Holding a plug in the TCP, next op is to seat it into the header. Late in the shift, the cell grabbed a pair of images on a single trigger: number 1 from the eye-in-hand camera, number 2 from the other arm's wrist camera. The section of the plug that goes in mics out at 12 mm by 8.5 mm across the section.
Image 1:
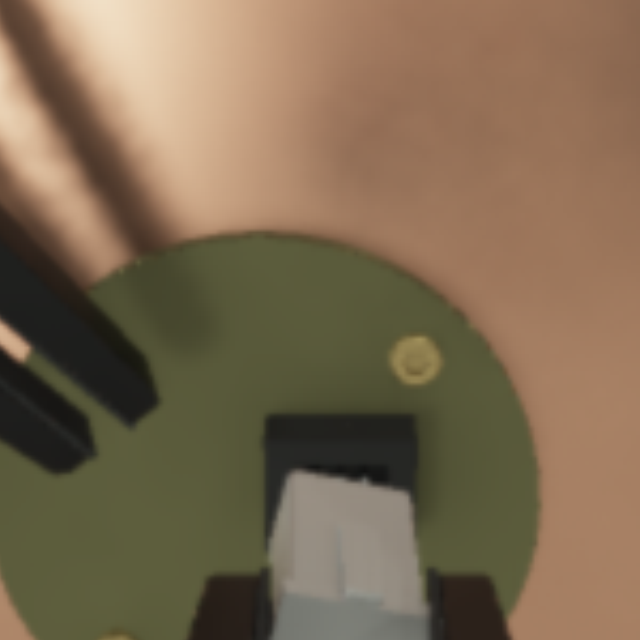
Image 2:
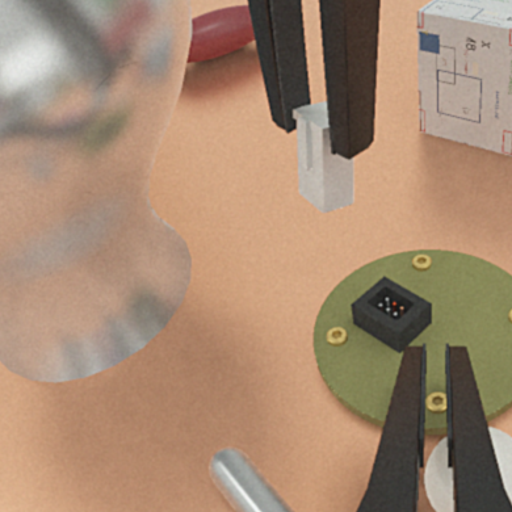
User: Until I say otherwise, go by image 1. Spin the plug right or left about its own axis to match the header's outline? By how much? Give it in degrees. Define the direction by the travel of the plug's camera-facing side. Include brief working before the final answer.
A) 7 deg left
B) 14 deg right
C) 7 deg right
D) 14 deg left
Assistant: Across its tip, its midline runs from (279, 505) to (400, 528)
Matched to the header, that would run from (278, 517) to (402, 515)
So it's rolled about 14° right
=> D

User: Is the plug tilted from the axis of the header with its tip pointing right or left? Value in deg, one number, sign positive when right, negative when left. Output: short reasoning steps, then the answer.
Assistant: Tip at (340, 516)
10 mm back along its center line: (344, 574)
If it were straight, that would be at (340, 558)
The difference has a component of 4.2 px right
At about 10.88 px/mm, that's 4.2 / 10.88 = 0.4 mm
Its rear end leans asin(0.4 / 10) = 2° that way, so its tip points left
=> -2

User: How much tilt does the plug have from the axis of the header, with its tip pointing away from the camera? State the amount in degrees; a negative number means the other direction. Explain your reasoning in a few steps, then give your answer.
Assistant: If it were straight, the plug would be seen about 22° from end-on
It's seen about 32° from end-on
Its rear end leans 32 - 22 = 10° farther from the camera, so its tip points closer to the camera
=> -10

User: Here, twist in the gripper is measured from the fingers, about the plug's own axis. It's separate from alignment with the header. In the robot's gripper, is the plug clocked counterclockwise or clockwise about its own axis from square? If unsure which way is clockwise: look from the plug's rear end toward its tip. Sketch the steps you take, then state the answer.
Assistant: Across its tip, its midline runs from (279, 505) to (400, 528)
Square in the fingers, that would run from (278, 517) to (402, 515)
So it's rolled about 14° clockwise
=> clockwise

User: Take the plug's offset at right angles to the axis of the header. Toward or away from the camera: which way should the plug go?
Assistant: Away from the camera

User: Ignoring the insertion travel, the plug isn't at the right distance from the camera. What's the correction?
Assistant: Move it farther from the camera.

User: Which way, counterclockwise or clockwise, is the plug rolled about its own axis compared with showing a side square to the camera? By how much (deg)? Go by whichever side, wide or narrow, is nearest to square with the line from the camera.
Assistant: clockwise, 17 deg
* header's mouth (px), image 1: (340, 496)
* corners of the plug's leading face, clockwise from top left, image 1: (289, 468), (411, 491), (389, 563), (270, 541)
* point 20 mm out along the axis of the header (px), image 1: (339, 561)
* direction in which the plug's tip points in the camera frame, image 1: [-0.04, -0.50, 0.87]
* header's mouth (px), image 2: (390, 303)
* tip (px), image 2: (325, 198)
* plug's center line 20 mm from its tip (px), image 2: (324, 119)
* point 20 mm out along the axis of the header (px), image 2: (387, 254)
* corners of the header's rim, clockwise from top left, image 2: (366, 302), (385, 285), (415, 303), (396, 321)
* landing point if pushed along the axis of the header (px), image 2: (347, 340)
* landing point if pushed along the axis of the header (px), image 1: (342, 353)

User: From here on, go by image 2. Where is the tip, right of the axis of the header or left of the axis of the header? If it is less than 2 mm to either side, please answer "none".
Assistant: left

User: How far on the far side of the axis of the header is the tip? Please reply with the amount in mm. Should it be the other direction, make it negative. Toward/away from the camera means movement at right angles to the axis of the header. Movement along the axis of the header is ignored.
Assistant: -12.5

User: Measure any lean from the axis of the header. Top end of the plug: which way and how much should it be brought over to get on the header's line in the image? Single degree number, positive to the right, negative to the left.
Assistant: -6°

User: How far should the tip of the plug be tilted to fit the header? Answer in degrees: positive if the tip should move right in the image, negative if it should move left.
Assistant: +6°
